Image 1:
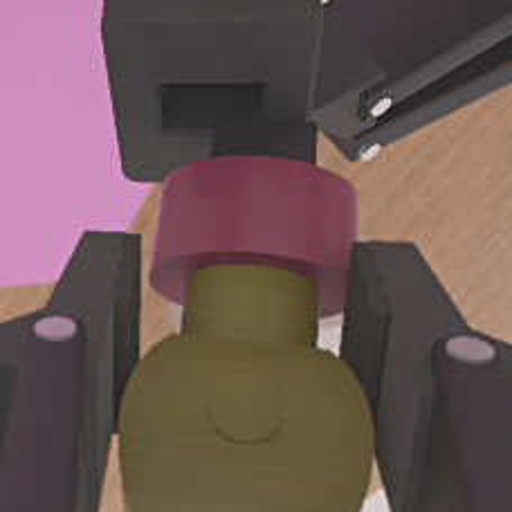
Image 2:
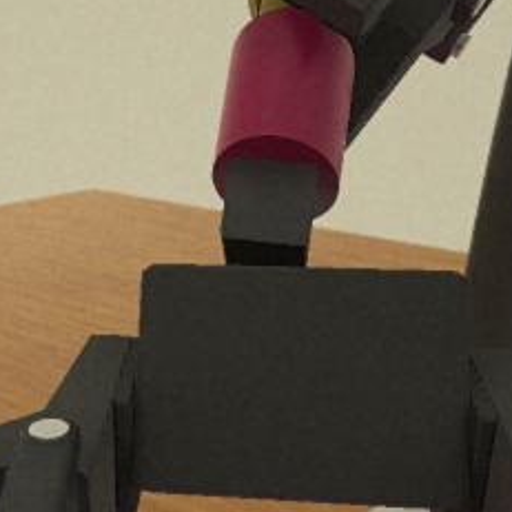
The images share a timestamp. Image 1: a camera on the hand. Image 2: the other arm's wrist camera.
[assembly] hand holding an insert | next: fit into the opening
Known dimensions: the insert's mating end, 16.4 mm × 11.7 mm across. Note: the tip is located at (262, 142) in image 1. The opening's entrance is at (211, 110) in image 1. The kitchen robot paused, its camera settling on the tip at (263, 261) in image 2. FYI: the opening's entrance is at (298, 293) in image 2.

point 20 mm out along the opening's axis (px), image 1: (208, 211)
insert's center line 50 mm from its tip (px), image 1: (242, 410)
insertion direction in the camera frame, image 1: [0.10, -0.86, 0.50]
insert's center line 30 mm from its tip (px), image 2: (291, 68)
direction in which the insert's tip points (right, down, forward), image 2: [-0.17, 0.96, -0.22]
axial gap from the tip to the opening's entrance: 3 mm
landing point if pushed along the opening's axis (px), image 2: (263, 278)
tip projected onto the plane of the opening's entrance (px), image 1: (262, 130)
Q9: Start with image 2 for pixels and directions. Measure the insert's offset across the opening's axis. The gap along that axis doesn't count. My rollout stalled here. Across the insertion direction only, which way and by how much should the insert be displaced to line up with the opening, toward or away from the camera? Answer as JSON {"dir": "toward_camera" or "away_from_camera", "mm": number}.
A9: {"dir": "away_from_camera", "mm": 9}
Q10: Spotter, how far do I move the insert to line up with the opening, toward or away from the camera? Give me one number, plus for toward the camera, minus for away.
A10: -9 mm
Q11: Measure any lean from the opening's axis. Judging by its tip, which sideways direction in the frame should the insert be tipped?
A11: Right
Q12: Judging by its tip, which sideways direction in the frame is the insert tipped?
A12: Left
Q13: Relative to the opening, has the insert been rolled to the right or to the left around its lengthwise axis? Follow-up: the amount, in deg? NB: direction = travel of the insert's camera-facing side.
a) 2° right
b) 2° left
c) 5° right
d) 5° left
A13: b
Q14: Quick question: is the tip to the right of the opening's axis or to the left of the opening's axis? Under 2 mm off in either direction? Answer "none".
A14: left
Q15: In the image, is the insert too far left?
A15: Yes
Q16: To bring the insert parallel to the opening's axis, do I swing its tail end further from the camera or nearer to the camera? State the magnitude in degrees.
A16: nearer, 4°
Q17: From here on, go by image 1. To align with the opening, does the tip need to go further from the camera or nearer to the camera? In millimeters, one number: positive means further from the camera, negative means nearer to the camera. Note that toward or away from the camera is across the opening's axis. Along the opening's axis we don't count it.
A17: -5
